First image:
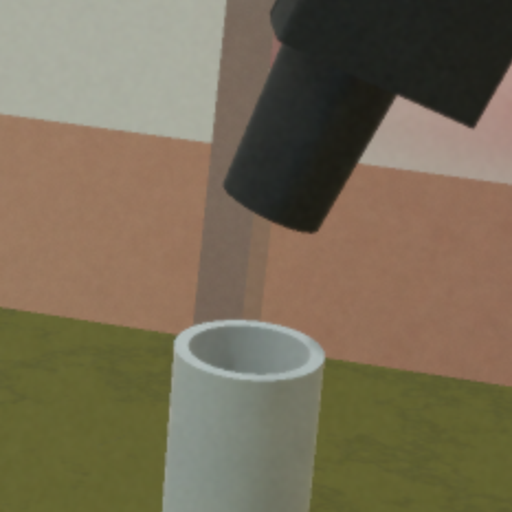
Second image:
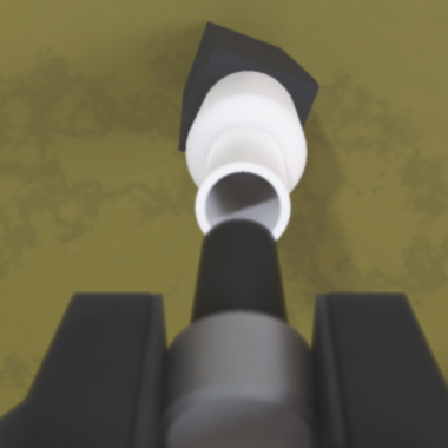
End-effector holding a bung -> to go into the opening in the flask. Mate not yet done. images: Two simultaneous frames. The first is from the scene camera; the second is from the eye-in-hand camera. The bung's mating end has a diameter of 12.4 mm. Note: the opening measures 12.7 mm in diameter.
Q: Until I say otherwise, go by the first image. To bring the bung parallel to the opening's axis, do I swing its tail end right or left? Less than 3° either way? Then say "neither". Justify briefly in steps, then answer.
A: Tip at (270, 206)
10 mm back along its center line: (314, 118)
If it were straight, that would be at (279, 110)
The difference has a component of 36.1 px right
At about 10.14 px/mm, that's 36.1 / 10.14 = 3.6 mm
Its tail end leans asin(3.6 / 10) = 21° that way, so its tip points left
Final answer: Left
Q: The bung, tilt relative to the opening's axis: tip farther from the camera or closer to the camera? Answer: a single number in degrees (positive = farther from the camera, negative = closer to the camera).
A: -4
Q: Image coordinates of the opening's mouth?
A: (249, 349)
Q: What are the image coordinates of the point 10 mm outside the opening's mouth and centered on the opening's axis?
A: (257, 258)
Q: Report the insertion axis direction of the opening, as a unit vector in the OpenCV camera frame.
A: [-0.06, 0.93, 0.35]
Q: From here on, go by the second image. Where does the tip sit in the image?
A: (239, 247)
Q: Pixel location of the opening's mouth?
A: (242, 208)
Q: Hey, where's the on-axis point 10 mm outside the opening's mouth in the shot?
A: (241, 228)
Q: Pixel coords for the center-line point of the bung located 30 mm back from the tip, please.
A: (239, 433)
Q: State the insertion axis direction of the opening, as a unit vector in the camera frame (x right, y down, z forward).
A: [0.02, -0.26, 0.96]
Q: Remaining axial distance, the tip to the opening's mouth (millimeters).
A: 15.7 mm
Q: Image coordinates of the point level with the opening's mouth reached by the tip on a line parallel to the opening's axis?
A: (241, 213)
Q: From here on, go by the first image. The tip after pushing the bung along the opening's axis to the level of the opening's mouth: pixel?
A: (258, 350)
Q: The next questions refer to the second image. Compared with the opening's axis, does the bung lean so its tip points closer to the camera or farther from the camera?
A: Closer
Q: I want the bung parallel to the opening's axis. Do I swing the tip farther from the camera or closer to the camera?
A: Farther
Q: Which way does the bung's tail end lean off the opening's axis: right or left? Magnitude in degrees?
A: Right, 2°
